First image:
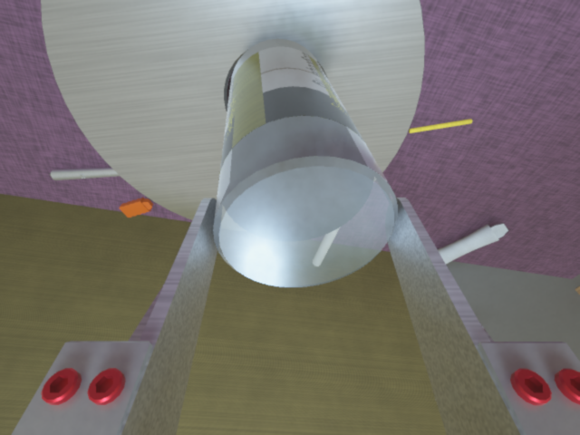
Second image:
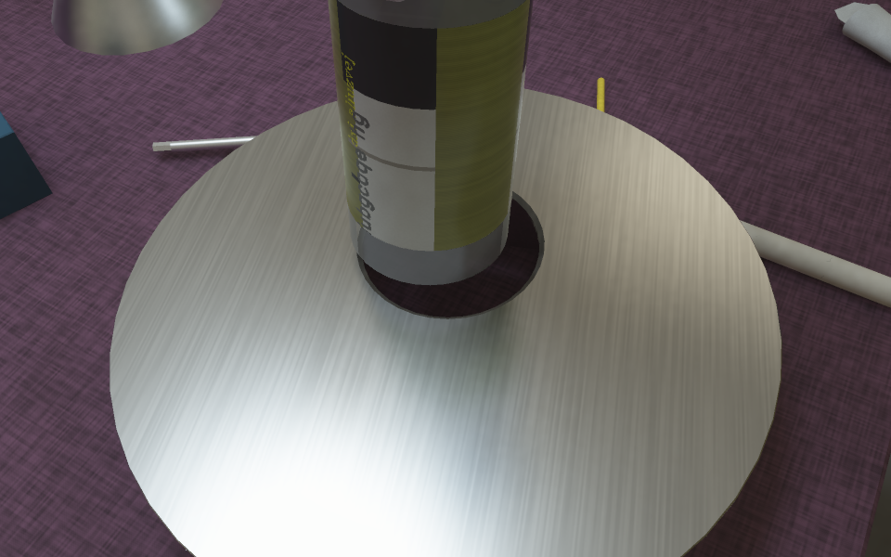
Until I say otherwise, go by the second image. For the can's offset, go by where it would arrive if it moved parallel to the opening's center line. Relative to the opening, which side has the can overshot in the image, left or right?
Left
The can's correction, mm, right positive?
8 mm
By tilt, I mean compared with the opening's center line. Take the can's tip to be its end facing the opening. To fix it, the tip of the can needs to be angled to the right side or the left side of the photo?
It needs to be angled to the right side.
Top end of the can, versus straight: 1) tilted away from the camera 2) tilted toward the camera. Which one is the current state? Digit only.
1
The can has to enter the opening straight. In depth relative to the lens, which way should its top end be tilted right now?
Toward the lens
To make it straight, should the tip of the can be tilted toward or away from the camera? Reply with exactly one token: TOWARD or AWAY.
AWAY
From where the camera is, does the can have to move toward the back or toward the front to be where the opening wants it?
front
